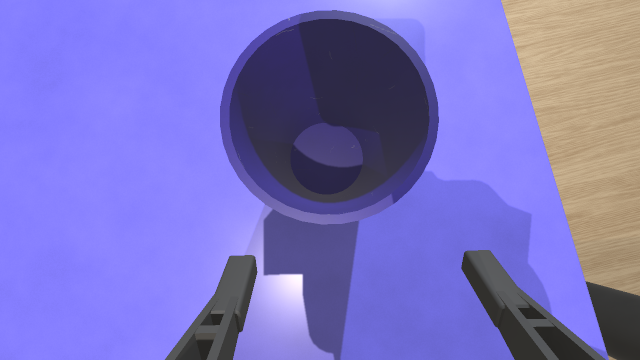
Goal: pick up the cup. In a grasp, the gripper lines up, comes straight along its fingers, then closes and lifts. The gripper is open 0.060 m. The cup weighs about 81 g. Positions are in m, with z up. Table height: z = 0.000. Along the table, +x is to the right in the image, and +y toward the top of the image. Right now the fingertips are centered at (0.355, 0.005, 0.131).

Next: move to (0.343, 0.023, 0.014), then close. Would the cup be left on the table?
Yes.
